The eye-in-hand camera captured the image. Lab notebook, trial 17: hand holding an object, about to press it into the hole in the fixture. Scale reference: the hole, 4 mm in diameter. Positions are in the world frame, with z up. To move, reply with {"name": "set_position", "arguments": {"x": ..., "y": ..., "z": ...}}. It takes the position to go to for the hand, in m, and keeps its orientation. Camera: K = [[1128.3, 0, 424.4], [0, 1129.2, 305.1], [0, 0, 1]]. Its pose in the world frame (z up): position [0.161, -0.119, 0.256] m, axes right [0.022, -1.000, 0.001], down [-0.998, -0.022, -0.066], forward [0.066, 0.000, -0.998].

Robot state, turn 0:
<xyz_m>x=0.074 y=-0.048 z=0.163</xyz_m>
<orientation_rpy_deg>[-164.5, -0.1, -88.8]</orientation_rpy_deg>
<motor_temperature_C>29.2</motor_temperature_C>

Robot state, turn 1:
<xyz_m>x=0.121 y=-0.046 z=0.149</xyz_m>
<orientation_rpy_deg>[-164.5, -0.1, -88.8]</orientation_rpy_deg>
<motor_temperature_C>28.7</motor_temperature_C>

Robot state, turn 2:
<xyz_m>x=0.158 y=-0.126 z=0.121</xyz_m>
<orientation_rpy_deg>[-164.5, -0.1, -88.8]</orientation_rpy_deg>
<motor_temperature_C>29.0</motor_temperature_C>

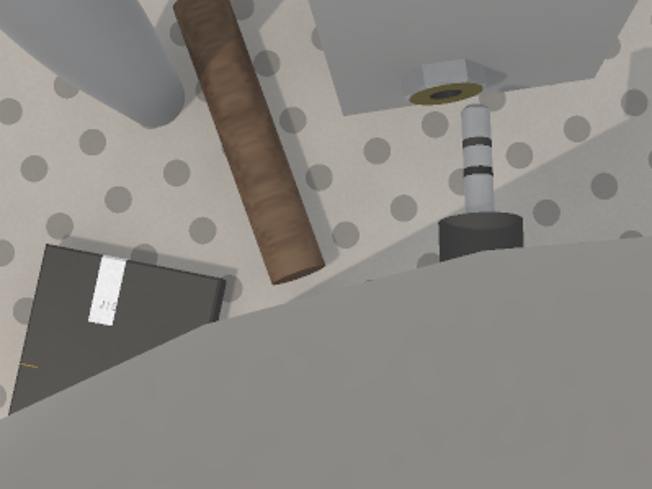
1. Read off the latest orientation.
[-164.5, -0.1, -88.8]
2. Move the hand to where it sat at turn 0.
{"name": "set_position", "arguments": {"x": 0.074, "y": -0.048, "z": 0.163}}
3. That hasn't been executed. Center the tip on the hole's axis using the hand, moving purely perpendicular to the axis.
{"name": "set_position", "arguments": {"x": 0.157, "y": -0.123, "z": 0.124}}
